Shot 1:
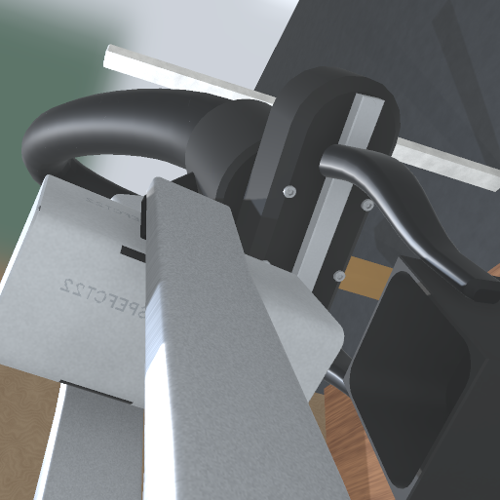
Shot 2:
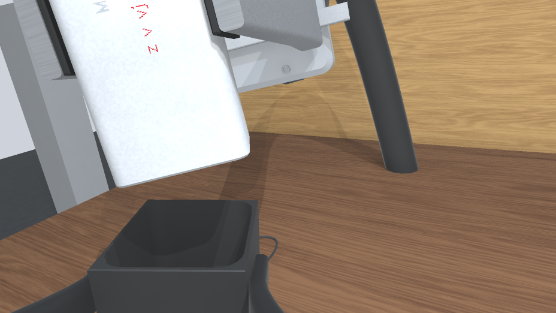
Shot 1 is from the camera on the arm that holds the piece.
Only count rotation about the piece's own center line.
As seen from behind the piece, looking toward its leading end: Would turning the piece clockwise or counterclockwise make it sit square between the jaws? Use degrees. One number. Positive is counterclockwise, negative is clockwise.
-16
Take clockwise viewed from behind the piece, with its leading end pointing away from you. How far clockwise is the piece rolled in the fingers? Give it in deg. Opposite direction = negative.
-16
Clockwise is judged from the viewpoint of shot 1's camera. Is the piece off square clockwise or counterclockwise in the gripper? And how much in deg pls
Counterclockwise, 16°
